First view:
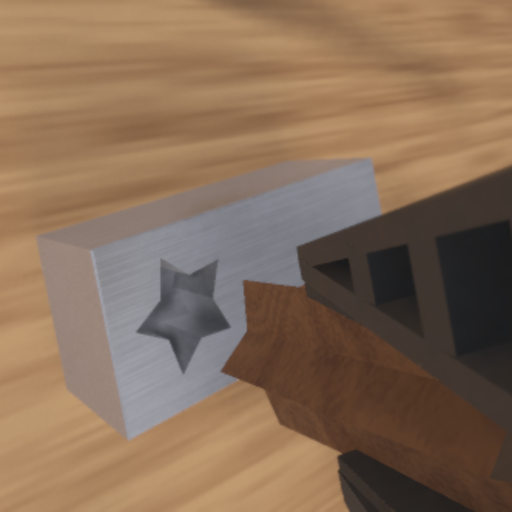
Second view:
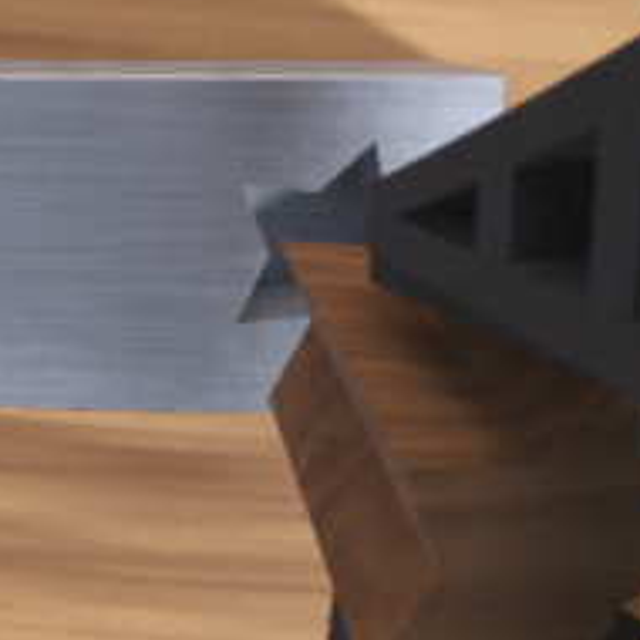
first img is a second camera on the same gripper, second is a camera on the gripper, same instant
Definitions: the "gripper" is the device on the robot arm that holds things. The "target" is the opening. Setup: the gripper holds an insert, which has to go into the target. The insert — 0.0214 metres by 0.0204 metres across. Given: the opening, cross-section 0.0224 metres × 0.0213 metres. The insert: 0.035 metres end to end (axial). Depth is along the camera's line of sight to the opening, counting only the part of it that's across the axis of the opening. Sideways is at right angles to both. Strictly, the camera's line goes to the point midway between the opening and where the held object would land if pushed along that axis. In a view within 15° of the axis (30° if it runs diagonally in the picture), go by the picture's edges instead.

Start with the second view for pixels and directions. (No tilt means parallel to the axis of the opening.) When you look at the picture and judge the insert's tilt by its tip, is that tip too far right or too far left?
The tip is too far left.
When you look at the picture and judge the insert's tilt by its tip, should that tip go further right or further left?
The tip should go further right.
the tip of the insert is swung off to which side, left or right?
left
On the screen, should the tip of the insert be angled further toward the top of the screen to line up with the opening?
No
